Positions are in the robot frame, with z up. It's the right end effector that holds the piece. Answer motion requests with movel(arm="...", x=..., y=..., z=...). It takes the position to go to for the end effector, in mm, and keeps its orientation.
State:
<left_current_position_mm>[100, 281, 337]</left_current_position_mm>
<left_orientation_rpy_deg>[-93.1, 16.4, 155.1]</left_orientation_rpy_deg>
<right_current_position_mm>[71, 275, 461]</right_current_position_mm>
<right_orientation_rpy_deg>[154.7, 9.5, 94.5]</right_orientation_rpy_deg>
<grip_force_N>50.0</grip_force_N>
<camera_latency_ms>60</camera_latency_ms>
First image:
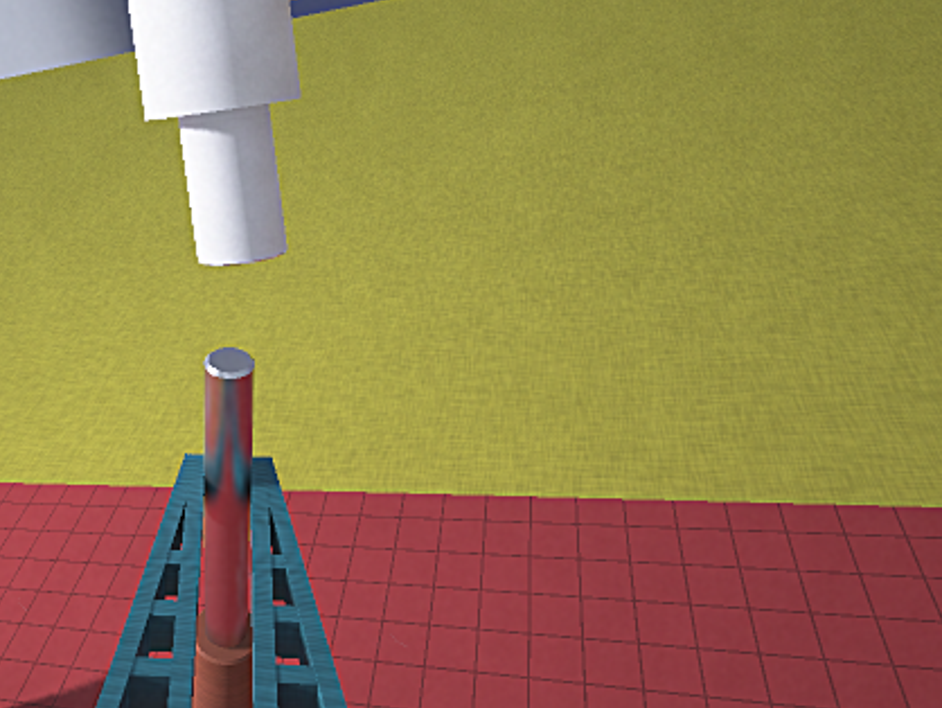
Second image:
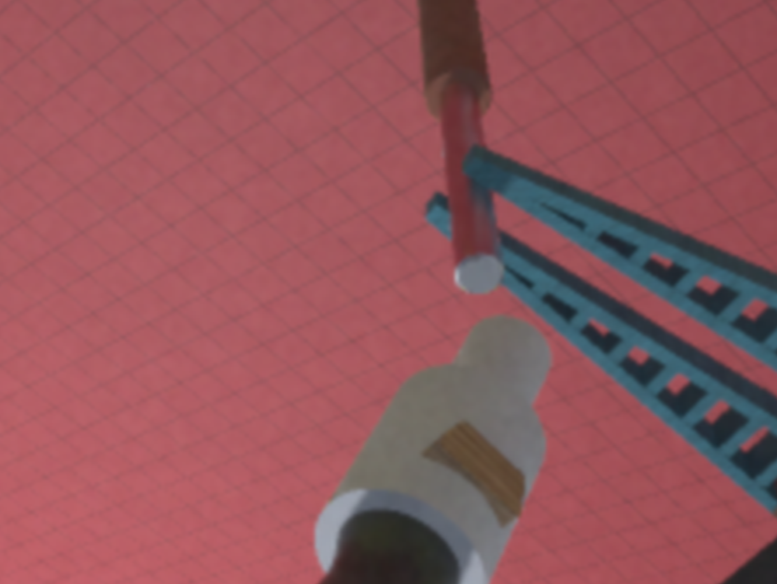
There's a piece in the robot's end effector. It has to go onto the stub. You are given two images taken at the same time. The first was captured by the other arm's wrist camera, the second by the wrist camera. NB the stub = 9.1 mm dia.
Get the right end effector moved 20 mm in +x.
movel(arm="right", x=91, y=275, z=461)
